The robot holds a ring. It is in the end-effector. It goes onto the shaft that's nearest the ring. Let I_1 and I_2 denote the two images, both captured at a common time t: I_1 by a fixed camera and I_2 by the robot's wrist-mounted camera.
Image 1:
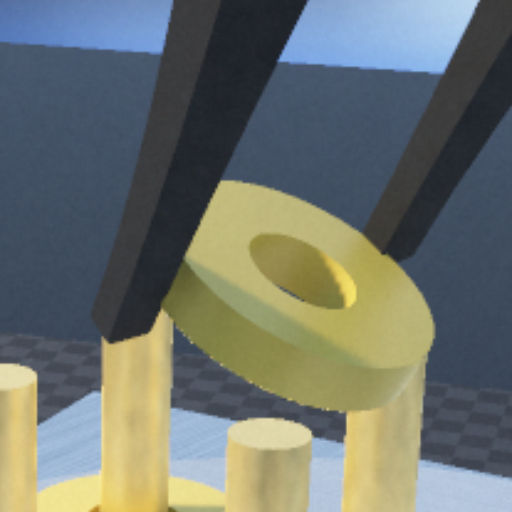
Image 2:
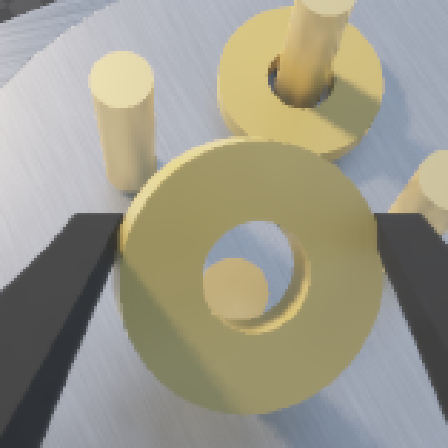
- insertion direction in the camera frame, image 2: [-0.08, 0.43, 0.90]
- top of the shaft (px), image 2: [234, 291]
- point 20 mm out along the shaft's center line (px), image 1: [276, 291]
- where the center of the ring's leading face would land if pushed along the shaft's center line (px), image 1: [271, 433]
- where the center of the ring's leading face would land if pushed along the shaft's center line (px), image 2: [235, 292]
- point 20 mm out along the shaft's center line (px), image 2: [243, 260]
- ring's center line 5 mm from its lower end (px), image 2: [252, 273]
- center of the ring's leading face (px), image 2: [242, 266]
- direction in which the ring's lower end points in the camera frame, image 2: [-0.27, 0.00, 0.96]
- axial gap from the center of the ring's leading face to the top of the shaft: 17 mm
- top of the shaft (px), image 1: [269, 433]
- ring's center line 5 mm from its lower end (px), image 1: [293, 285]
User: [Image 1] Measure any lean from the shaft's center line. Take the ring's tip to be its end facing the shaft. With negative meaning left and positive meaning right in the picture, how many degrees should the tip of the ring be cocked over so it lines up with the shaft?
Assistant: 24.3°
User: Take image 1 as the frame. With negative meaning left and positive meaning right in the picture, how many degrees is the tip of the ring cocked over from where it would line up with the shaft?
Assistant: -24.3°
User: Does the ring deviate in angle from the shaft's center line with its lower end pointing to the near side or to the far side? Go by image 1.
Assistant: far side
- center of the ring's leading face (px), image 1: [276, 315]
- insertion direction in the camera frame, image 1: [-0.01, 0.94, 0.34]
